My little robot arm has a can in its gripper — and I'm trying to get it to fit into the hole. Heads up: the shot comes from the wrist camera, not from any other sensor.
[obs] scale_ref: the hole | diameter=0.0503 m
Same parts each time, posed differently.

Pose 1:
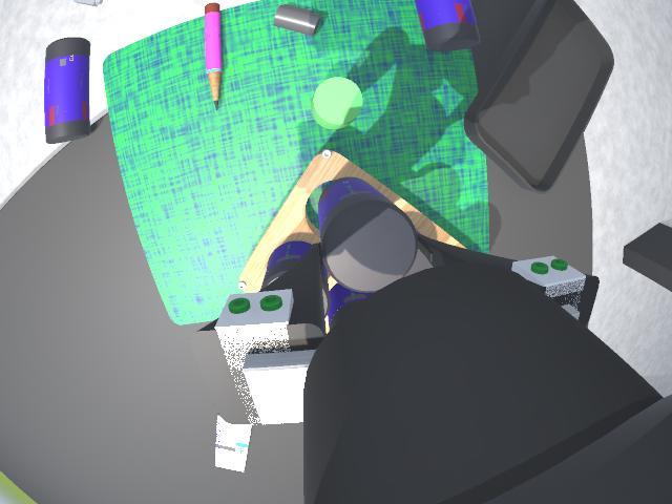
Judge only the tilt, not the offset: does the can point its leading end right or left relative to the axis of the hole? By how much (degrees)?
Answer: 0 degrees

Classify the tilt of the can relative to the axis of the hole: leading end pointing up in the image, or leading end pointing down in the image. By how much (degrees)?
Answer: 0 degrees

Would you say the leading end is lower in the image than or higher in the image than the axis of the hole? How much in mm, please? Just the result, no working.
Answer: Higher, 3.8 mm

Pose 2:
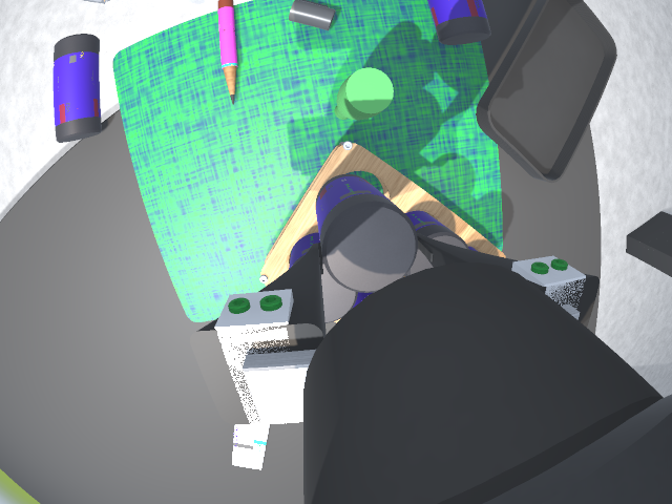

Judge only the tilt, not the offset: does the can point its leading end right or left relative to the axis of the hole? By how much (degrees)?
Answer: Left, 1 degree

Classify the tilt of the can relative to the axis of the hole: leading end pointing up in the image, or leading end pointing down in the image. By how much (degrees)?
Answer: Up, 1 degree

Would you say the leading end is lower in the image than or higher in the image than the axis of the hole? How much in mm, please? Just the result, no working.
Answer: Lower, 0.3 mm

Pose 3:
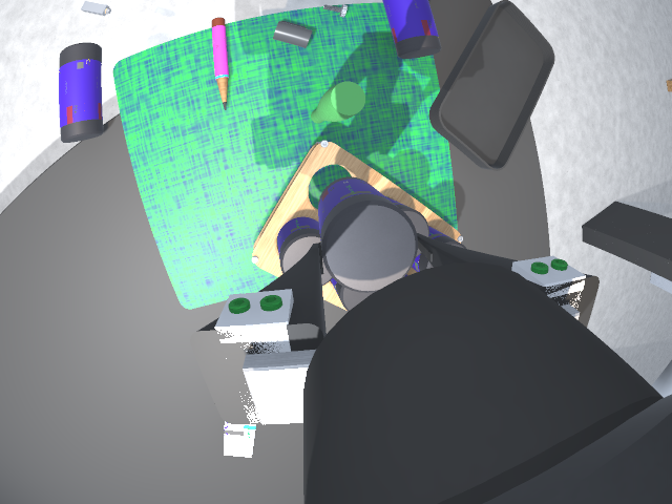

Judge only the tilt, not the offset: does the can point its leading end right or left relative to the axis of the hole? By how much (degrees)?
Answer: Right, 8 degrees

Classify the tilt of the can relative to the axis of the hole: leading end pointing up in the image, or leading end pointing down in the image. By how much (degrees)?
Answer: Up, 1 degree

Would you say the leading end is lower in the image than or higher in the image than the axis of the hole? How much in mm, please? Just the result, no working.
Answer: Lower, 4.8 mm

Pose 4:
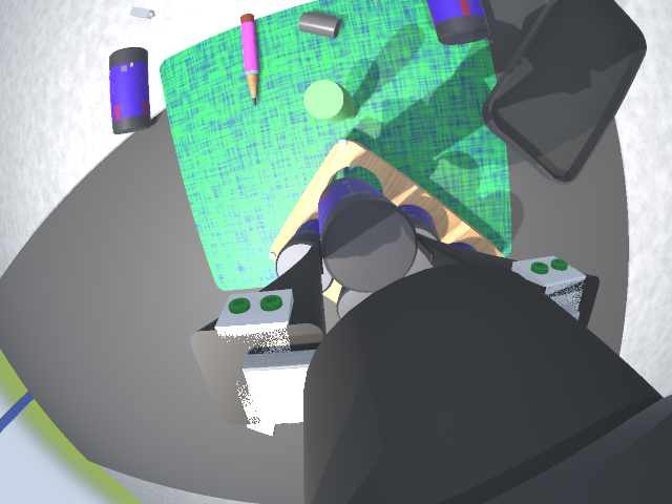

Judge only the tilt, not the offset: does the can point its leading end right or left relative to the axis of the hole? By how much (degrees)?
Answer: Left, 13 degrees

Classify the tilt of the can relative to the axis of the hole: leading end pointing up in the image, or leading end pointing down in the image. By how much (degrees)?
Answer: Down, 2 degrees

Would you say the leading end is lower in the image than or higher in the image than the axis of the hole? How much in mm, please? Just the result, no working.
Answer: Lower, 3.1 mm

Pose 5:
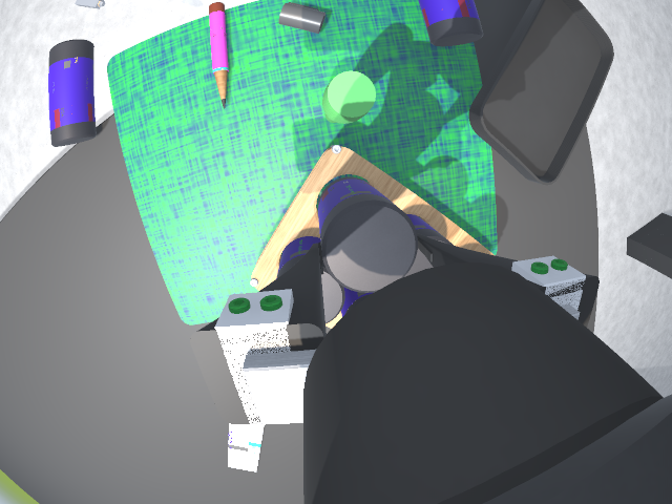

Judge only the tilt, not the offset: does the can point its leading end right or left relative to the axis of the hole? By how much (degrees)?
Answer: 0 degrees

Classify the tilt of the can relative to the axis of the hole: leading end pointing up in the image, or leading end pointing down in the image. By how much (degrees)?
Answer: 0 degrees

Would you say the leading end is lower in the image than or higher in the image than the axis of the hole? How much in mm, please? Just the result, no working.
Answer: 0.0 mm

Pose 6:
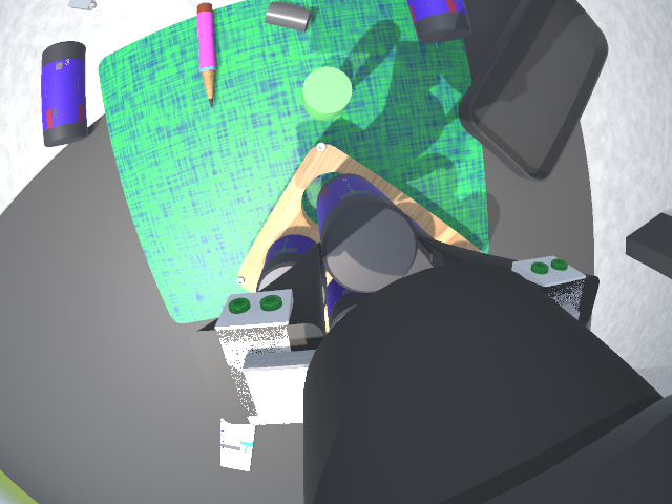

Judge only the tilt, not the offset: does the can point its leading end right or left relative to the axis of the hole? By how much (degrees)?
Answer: Left, 1 degree

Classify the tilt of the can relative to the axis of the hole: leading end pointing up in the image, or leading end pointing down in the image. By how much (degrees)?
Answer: Up, 2 degrees

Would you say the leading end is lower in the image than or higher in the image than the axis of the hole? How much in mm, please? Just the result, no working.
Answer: Higher, 1.0 mm

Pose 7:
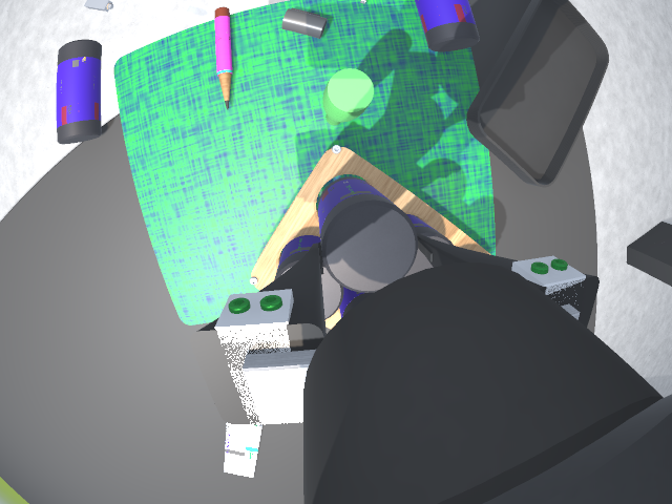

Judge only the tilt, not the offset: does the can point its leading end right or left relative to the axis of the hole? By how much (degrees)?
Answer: 0 degrees

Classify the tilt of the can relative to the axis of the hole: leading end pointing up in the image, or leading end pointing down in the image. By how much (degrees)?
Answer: Up, 2 degrees

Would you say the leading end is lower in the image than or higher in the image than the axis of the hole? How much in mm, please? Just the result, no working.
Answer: Higher, 0.1 mm

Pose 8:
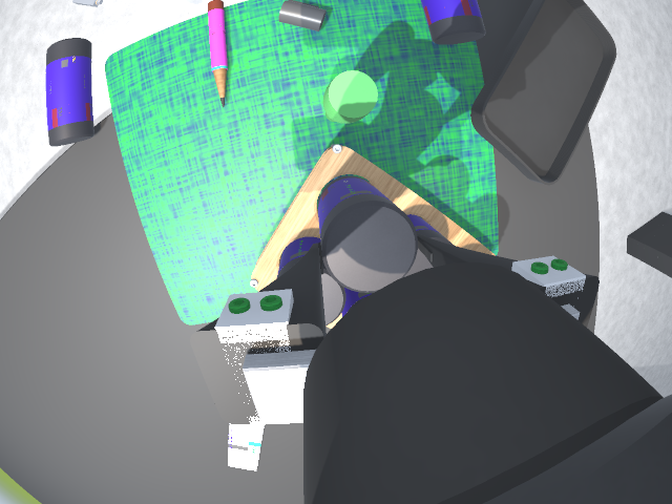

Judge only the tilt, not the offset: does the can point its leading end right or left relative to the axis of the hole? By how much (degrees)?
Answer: 0 degrees

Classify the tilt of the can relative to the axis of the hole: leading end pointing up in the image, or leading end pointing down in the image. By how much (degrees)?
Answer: 0 degrees

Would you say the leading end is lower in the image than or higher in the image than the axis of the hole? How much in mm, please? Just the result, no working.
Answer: Higher, 0.5 mm
